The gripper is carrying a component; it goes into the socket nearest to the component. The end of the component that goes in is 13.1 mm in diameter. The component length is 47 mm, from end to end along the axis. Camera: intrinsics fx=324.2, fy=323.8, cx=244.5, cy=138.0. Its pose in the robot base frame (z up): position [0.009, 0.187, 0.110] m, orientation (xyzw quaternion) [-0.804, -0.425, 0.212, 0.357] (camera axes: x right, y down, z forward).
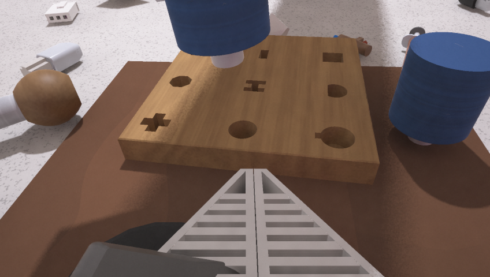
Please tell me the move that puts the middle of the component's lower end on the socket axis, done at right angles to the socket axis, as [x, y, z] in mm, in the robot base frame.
[3.3, 3.1, 0.0]

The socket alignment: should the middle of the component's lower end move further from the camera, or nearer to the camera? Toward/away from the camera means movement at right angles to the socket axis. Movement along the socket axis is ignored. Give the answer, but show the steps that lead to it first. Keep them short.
Tip at (228, 60), socket at (242, 129)
Gap along the axis ≈ 35.1 mm
Pushed straight in, it lands at (233, 128)
Its miss has a component of 1.8 px further from the camera
Scale that way ≈ 1.34 px/mm
Offset = 1.8 / 1.34 = 1.3 mm
Answer: nearer

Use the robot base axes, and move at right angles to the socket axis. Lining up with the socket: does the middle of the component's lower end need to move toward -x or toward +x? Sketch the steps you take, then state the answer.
Move to the right ≈ 4.3 mm, along [0.50, 0.87, 0.00]
Move further from the camera ≈ -1.3 mm, along [-0.87, 0.50, 0.00]
x: 4.3 × 0.5 + -1.3 × -0.87 = 3.3 mm
Answer: +x

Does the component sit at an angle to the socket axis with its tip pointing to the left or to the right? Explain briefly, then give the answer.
Tip at (228, 60)
20 mm back along its center line: (219, 10)
If it were straight, that would be at (224, 10)
The difference has a component of 5.1 px to the left
At about 2.76 px/mm, that's 5.1 / 2.76 = 1.8 mm
Its top leans asin(1.8 / 20) = 5° that way, so its tip points to the right
Answer: right

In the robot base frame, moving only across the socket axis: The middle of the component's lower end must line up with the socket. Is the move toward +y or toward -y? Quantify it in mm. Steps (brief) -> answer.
Move to the right ≈ 4.3 mm, along [0.50, 0.87, 0.00]
Move further from the camera ≈ -1.3 mm, along [-0.87, 0.50, 0.00]
y: 4.3 × 0.87 + -1.3 × 0.5 = 3.1 mm
Answer: 3.1 mm +y

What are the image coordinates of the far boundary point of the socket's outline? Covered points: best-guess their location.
(241, 120)

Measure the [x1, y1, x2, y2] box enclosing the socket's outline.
[228, 120, 257, 138]

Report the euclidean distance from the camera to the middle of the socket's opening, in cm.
15.3 cm

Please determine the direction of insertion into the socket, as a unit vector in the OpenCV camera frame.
[0.04, 0.75, 0.66]

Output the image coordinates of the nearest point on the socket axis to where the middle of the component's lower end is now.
(238, 61)
